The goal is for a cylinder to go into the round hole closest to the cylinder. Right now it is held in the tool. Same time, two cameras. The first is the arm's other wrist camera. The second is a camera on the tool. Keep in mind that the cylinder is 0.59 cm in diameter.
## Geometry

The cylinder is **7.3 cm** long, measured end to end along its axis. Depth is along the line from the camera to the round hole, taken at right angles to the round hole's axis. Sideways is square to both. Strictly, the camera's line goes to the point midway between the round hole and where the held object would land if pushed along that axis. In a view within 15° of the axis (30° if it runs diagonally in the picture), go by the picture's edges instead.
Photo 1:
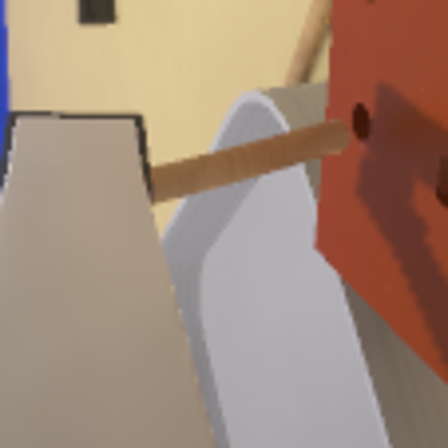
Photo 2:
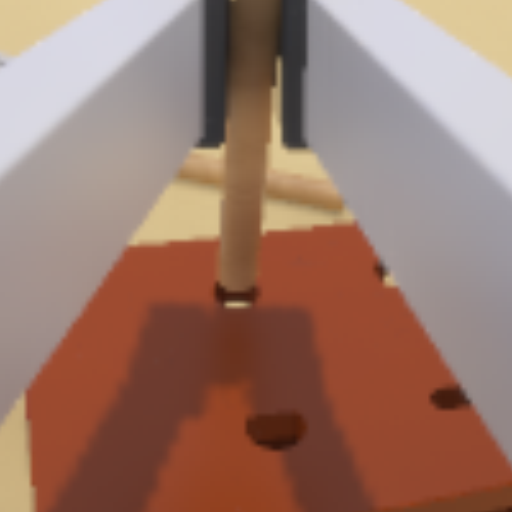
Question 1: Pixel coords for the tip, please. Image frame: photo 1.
(341, 133)
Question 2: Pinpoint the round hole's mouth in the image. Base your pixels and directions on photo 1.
(360, 122)
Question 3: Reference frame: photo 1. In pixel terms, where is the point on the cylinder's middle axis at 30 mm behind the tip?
(195, 175)
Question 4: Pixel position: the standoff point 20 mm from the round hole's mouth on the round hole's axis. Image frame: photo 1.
(258, 137)
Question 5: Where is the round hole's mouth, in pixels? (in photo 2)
(236, 291)
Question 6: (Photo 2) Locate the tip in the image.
(237, 278)
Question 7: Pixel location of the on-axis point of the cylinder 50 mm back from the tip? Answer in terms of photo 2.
(254, 37)
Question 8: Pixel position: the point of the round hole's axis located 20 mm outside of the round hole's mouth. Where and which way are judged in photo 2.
(240, 192)
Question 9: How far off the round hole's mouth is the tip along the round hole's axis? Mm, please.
5 mm
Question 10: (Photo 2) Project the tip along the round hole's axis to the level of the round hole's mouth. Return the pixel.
(236, 302)
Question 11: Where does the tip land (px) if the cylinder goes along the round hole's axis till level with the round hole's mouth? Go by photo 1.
(366, 129)
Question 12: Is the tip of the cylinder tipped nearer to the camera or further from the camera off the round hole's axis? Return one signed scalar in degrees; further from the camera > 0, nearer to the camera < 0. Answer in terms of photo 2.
12.0
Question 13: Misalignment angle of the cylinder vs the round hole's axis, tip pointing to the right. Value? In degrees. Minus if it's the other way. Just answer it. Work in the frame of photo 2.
-1.2
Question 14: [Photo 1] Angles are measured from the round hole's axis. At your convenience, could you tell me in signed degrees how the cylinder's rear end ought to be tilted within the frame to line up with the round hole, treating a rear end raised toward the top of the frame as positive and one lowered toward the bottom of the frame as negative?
+6.3°
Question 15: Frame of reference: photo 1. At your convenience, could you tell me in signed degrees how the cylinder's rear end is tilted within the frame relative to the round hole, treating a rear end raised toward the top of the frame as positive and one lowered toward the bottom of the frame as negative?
-6.3°
